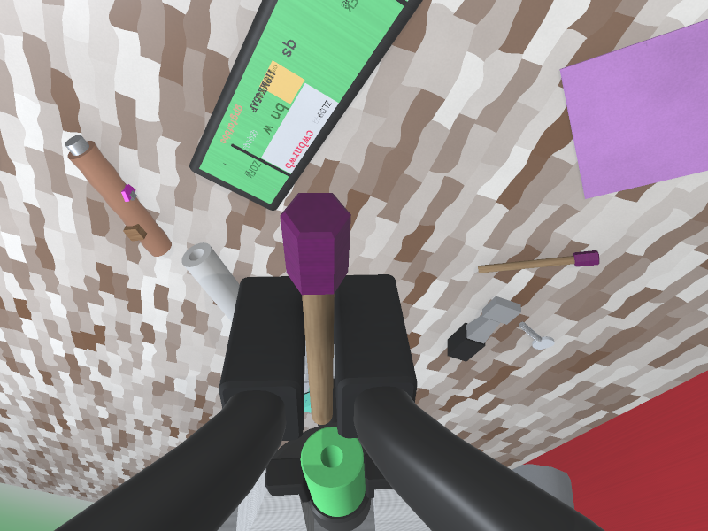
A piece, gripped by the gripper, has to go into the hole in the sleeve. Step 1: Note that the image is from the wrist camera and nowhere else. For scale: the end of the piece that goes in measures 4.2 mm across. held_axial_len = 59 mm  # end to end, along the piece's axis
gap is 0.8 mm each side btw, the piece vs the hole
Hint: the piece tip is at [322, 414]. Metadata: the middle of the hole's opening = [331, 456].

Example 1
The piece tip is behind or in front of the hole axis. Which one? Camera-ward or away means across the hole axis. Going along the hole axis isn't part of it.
In front
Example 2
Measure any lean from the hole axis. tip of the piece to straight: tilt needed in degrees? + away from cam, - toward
-4°
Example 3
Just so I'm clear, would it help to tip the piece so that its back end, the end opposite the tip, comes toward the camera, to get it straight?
No
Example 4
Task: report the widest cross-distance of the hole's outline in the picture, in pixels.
23
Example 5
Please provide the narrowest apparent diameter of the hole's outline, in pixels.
22
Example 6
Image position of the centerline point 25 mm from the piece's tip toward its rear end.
[320, 358]
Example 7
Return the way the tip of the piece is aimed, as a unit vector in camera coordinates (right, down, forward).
[-0.04, 0.58, 0.81]
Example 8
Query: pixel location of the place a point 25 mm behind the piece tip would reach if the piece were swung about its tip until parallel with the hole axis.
[308, 349]
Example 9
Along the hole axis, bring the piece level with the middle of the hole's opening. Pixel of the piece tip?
[333, 470]
